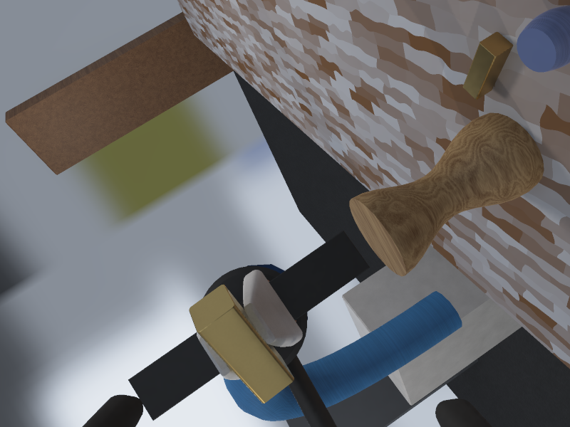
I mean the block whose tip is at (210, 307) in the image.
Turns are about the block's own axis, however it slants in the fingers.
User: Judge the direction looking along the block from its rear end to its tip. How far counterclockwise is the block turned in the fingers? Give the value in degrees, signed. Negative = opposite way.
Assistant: -2
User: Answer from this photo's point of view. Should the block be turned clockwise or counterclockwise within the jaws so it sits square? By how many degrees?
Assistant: 2 degrees clockwise
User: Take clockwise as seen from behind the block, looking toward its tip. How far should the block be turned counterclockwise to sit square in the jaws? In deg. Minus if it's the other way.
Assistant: 2
